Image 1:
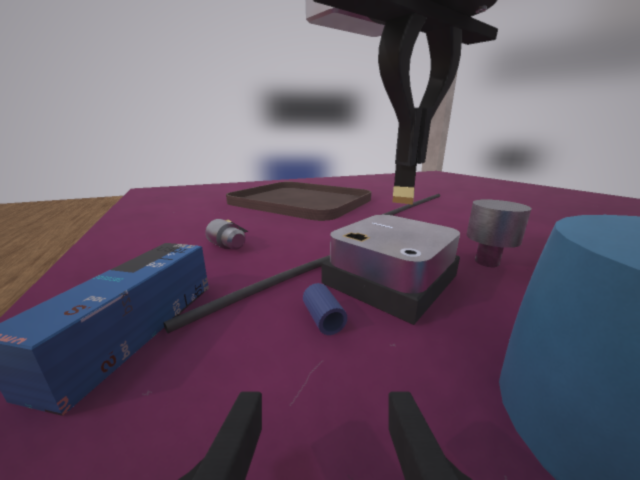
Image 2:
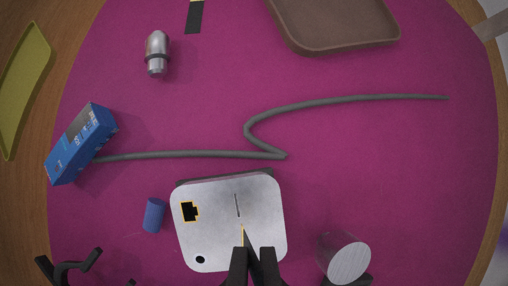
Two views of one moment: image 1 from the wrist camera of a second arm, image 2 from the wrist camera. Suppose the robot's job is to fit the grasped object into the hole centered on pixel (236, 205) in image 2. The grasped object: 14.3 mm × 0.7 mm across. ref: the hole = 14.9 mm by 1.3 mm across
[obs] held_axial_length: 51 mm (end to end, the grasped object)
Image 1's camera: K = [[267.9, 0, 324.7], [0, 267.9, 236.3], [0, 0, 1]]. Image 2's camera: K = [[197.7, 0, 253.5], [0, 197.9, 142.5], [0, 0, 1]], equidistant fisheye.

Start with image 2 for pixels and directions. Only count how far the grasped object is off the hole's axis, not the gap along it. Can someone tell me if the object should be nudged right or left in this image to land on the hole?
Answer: It should be nudged left.
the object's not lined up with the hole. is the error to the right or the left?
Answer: to the right
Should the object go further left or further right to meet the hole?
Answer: left
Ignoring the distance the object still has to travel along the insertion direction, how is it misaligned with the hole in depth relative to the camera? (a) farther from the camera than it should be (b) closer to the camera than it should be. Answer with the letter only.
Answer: a
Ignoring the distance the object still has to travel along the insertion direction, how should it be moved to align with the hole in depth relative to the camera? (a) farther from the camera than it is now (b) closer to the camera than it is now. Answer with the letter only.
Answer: b
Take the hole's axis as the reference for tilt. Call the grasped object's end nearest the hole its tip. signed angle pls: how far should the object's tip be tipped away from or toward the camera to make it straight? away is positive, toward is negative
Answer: -5.0°
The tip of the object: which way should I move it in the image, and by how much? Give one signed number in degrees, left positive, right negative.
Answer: -5.7°
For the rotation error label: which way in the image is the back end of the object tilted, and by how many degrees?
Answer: Right, 5.7°
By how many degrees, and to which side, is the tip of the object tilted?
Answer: 5.7° to the left
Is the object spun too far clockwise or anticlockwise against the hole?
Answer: clockwise
